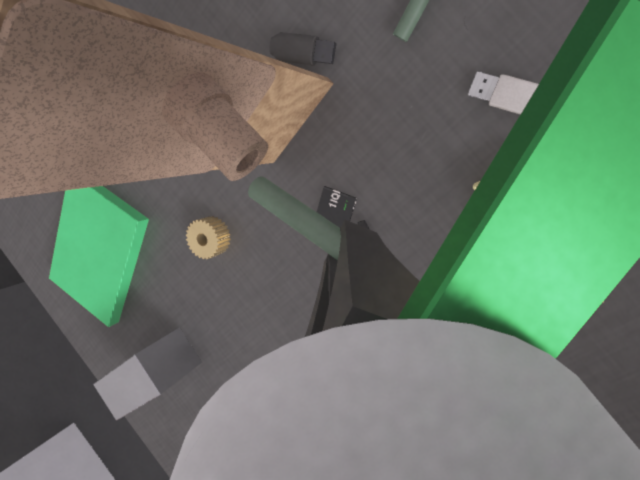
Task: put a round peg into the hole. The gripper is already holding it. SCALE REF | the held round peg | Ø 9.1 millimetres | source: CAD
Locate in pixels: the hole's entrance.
[248, 161]
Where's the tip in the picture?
[257, 187]
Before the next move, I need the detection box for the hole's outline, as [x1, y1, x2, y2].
[237, 150, 259, 172]
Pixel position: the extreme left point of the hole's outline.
[237, 171]
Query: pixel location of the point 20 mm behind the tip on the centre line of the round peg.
[296, 214]
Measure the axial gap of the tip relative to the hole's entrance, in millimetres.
10.2
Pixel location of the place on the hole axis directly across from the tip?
[266, 180]
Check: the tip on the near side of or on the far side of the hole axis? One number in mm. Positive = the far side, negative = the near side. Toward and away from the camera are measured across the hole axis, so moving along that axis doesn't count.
-1.5
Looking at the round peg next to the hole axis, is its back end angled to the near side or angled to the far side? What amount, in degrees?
19° to the near side
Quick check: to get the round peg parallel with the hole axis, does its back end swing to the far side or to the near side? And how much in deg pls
19° to the far side
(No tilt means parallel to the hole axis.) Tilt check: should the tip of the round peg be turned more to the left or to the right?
right
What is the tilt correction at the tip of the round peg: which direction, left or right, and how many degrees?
Right, 10°
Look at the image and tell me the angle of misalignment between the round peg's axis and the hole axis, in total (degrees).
21
